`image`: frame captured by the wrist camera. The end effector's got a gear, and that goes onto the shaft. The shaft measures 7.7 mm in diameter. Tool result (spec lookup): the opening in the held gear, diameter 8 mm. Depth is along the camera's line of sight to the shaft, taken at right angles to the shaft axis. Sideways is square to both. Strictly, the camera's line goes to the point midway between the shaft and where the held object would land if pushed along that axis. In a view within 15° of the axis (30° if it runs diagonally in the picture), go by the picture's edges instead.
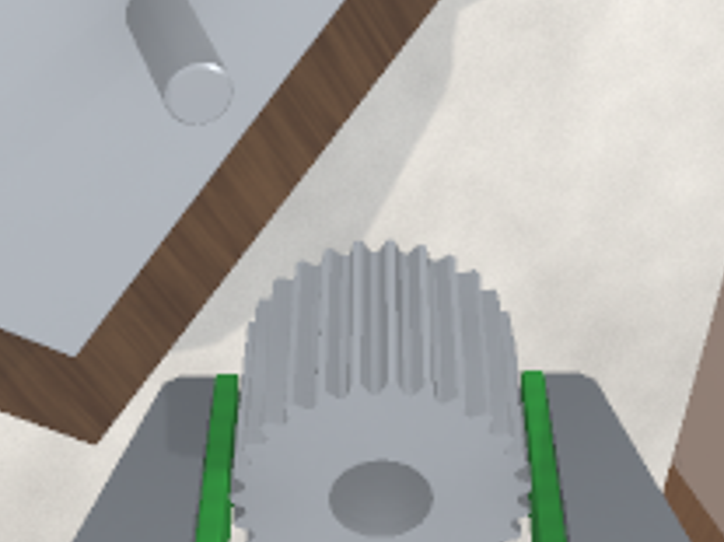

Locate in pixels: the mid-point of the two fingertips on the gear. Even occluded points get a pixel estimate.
(380, 395)
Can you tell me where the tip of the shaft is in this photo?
(200, 96)
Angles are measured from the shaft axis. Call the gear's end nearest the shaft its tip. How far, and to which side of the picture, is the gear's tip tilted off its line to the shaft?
17.7° to the right
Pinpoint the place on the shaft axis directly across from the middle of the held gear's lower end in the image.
(336, 362)
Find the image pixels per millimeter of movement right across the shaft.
9.3
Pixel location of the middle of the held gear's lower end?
(380, 350)
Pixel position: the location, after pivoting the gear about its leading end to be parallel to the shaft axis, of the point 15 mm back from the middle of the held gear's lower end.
(442, 464)
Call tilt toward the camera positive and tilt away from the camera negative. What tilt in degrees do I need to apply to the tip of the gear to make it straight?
+7.3°
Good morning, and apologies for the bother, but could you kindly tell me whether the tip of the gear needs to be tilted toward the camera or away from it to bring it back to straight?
Toward
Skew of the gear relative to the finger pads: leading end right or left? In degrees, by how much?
0.0°
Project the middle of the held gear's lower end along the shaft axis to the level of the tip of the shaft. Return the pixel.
(235, 87)
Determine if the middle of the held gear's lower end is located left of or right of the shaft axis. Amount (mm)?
right, 3.8 mm
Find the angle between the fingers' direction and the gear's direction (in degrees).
0.0°
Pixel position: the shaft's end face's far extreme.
(212, 119)
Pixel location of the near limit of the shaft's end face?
(187, 72)
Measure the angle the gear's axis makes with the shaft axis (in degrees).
19.1°
